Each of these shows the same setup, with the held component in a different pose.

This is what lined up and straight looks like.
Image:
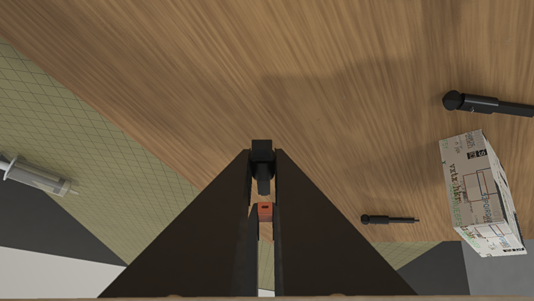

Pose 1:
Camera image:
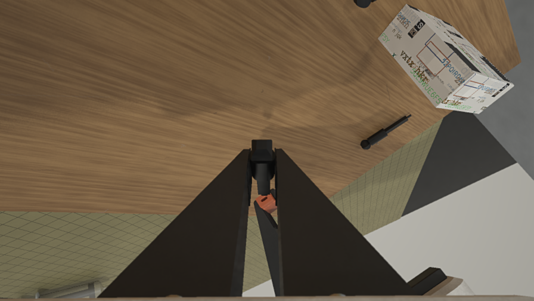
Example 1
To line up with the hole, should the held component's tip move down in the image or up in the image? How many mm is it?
0.4 mm up
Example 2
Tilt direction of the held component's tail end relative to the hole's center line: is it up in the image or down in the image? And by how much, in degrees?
8 degrees up
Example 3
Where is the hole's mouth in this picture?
[264, 198]

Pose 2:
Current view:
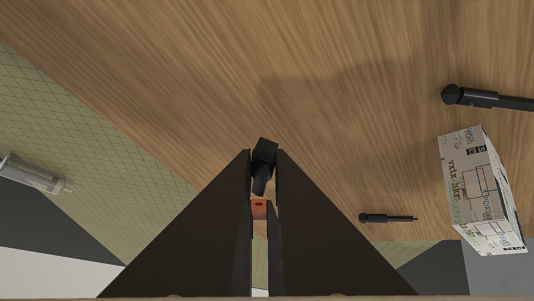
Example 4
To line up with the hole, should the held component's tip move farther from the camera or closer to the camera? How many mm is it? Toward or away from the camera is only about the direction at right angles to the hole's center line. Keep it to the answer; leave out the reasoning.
0.0 mm
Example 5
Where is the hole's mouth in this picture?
[258, 203]

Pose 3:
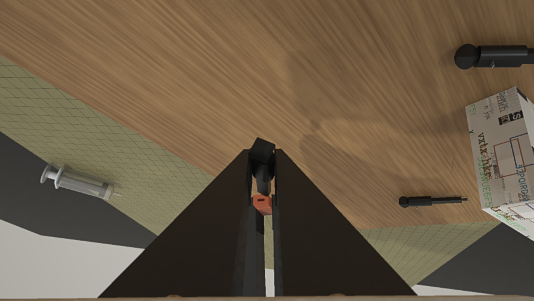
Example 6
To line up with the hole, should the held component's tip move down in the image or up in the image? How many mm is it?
0.7 mm down
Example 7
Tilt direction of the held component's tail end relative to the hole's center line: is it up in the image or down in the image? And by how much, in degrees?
2 degrees up
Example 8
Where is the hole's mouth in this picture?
[260, 199]

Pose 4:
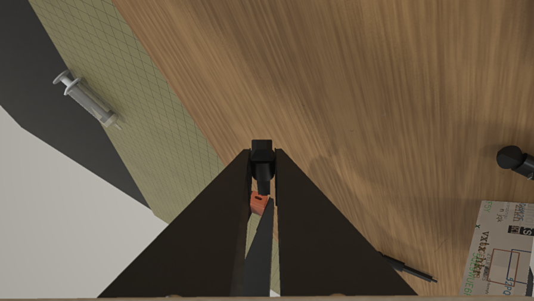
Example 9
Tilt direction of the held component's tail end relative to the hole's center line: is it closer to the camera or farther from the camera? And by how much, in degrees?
0 degrees
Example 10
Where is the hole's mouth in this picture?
[258, 197]

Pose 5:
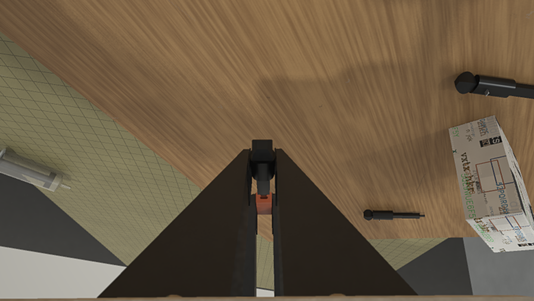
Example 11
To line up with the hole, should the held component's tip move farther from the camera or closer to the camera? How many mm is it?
0.1 mm farther
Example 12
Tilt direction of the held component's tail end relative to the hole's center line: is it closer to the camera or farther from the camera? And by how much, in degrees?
0 degrees
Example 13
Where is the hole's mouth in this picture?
[263, 197]

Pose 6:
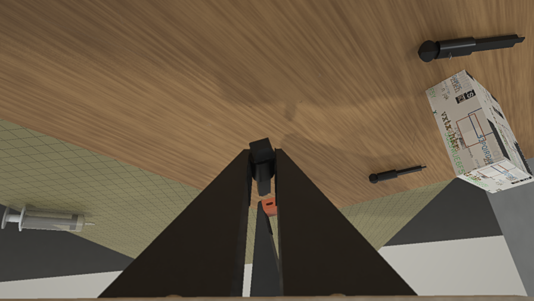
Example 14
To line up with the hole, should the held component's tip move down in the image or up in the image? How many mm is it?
0.0 mm
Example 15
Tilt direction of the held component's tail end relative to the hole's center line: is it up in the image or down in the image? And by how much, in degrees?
6 degrees up
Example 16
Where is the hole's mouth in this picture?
[269, 203]

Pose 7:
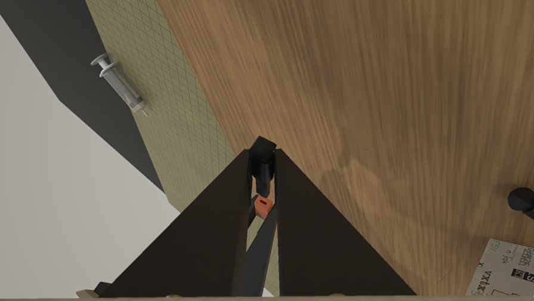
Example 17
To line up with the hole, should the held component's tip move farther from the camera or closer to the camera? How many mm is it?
0.2 mm farther
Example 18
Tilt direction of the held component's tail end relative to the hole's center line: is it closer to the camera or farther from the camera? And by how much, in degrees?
1 degree farther
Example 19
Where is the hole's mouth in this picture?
[263, 201]
